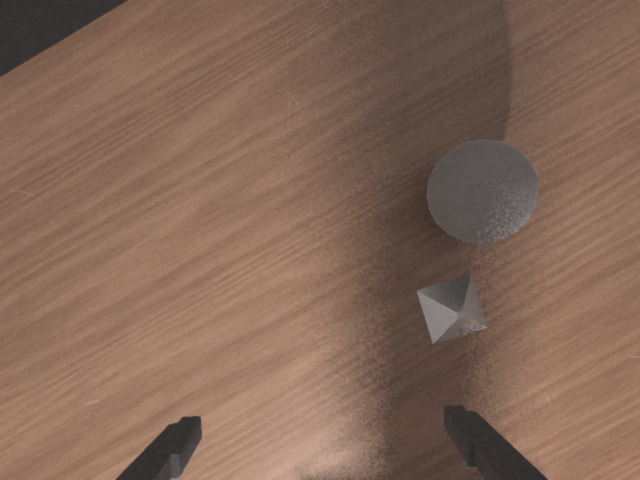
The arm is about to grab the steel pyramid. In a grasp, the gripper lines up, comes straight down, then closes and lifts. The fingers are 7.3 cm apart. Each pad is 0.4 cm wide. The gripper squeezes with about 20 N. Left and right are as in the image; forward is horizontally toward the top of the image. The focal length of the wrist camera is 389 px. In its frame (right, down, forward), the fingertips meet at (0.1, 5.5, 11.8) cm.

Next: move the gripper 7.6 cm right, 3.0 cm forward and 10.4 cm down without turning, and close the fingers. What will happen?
The fingers miss it, and close on air.

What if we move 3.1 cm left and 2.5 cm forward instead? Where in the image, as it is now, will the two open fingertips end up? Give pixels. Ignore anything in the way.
(98, 344) and (340, 334)
